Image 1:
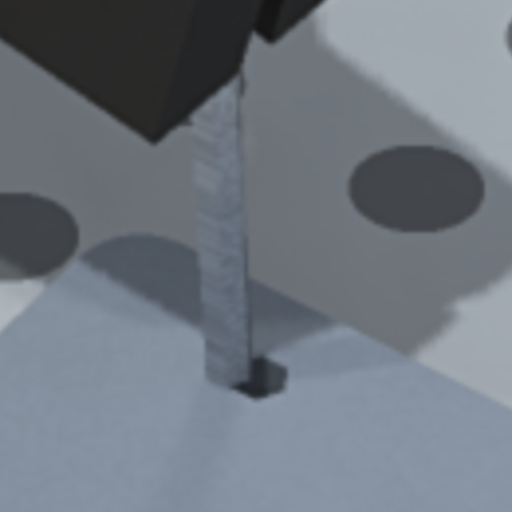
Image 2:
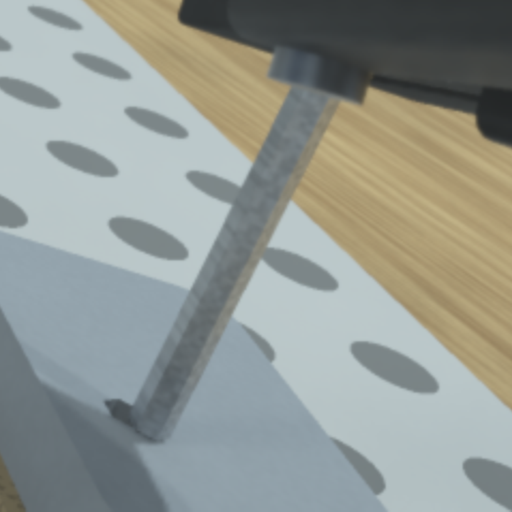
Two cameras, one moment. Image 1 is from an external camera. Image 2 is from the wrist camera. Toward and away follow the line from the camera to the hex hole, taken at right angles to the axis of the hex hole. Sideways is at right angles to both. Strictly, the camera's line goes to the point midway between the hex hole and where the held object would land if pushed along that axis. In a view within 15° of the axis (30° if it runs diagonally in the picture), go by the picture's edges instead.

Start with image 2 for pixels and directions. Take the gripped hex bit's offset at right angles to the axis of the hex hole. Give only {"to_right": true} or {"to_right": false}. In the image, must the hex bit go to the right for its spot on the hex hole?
{"to_right": false}
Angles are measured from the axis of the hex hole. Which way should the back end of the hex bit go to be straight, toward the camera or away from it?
Away from the camera, by 2°.
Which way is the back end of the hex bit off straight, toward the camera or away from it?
Toward the camera, by 2°.
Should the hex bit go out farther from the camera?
Yes
